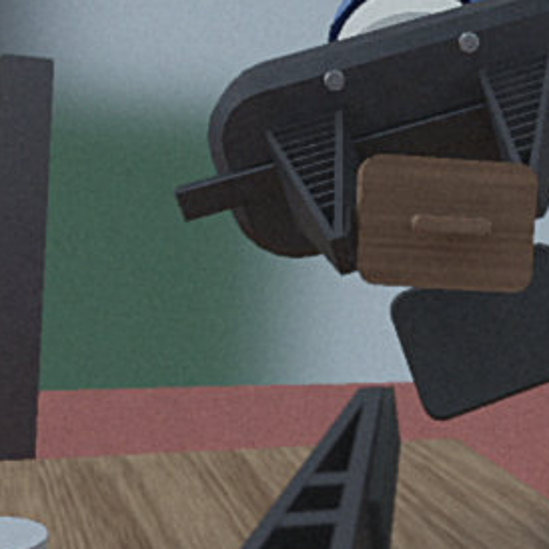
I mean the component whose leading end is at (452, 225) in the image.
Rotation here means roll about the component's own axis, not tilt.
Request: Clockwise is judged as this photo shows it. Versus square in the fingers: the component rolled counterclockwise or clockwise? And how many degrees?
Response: clockwise, 20 degrees
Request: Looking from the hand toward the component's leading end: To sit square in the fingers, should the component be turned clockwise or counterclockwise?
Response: clockwise
